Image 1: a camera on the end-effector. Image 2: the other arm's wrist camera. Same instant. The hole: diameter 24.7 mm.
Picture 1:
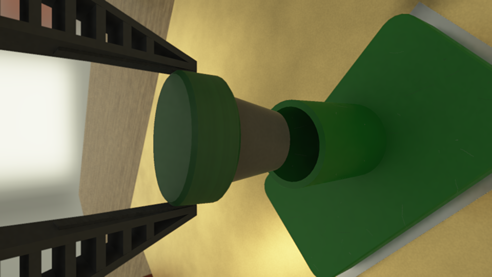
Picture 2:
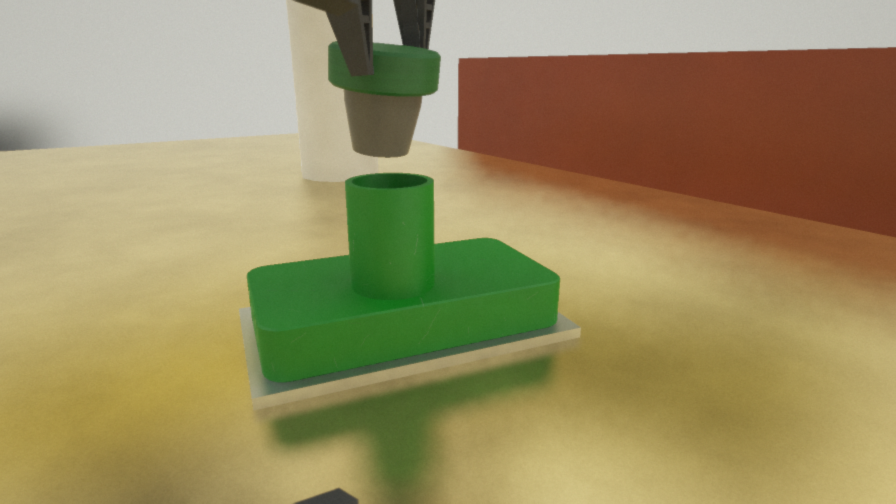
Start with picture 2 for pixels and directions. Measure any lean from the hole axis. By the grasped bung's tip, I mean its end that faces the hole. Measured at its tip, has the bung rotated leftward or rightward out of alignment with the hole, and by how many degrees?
Leftward, 5°
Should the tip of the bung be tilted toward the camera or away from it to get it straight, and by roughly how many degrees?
Toward the camera, 6°
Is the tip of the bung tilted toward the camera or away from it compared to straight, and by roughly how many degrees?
Away from the camera, 6°
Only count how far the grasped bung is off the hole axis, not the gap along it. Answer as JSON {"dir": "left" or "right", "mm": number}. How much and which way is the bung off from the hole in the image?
{"dir": "left", "mm": 2.5}
